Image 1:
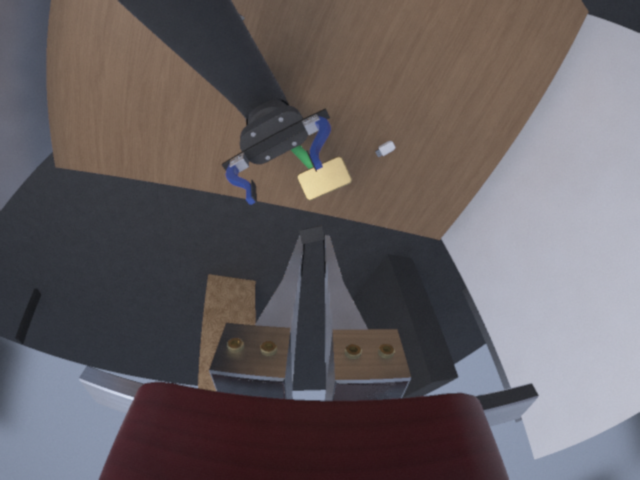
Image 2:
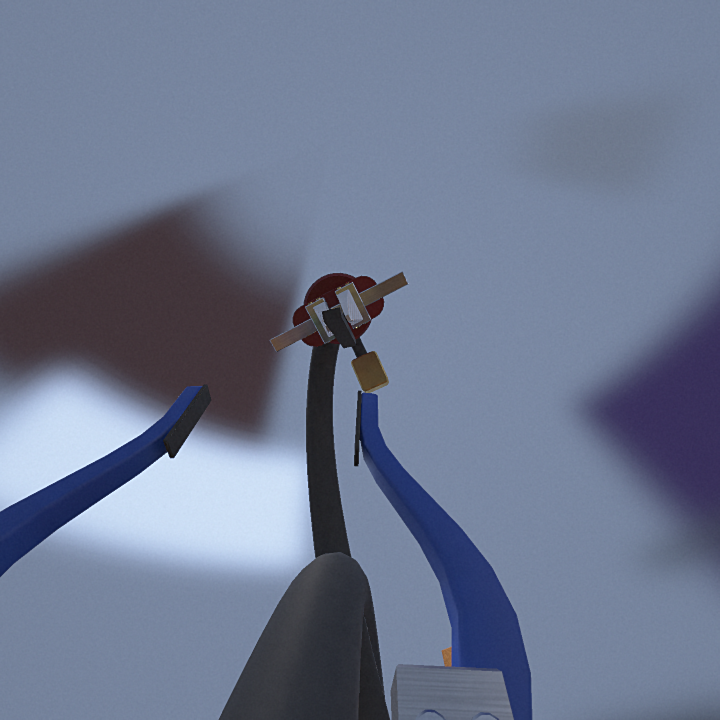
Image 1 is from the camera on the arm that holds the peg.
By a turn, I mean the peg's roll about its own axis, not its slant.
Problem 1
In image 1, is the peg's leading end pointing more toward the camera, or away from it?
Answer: Away

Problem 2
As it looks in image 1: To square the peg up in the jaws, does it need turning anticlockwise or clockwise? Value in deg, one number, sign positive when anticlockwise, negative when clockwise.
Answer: -14

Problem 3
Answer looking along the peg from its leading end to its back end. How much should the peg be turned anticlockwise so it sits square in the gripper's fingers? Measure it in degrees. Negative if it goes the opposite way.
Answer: 14

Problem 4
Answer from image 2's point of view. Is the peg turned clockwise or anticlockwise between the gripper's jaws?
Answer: Clockwise
